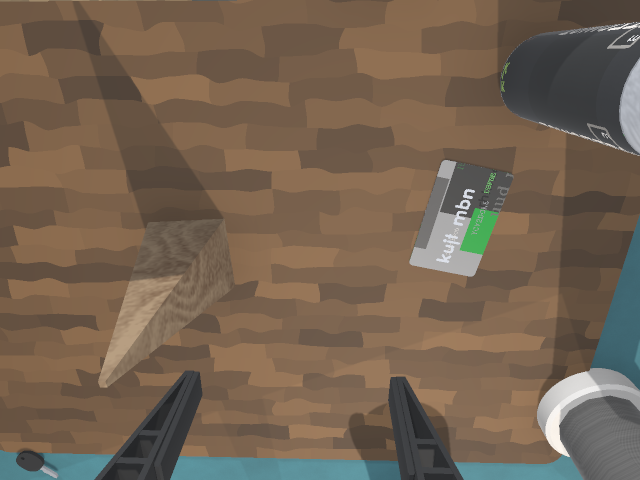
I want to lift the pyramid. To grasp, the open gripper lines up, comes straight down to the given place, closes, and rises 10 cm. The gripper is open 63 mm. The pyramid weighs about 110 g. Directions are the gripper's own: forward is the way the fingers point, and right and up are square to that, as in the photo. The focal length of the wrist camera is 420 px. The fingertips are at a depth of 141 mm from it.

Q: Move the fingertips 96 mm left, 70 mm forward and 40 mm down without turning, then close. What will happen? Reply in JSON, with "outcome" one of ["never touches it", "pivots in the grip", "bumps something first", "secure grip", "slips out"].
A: {"outcome": "secure grip"}

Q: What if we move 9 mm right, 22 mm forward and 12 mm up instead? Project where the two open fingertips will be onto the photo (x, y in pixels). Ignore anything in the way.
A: [239, 317] and [408, 322]

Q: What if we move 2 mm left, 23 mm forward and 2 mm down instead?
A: [213, 344] and [375, 348]
